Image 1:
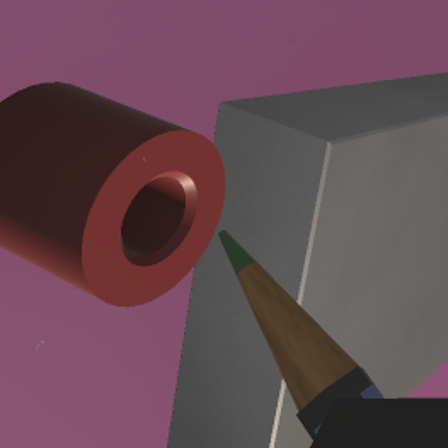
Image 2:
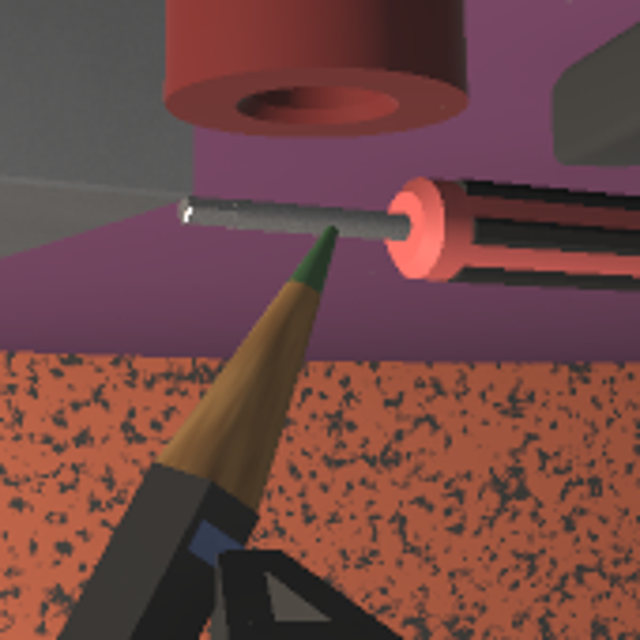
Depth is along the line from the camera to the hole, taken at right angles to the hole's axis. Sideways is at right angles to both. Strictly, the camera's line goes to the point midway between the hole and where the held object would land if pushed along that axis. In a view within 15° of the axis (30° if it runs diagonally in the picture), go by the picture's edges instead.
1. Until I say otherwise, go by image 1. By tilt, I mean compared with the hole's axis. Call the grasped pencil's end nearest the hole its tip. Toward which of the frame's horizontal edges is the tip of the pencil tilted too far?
Toward the top edge
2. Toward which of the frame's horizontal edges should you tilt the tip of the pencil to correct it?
Toward the bottom edge
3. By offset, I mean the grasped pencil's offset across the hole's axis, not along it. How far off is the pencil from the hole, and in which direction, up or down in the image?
2 mm up
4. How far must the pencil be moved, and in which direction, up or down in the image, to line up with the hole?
2 mm down
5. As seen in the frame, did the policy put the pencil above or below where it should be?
Above
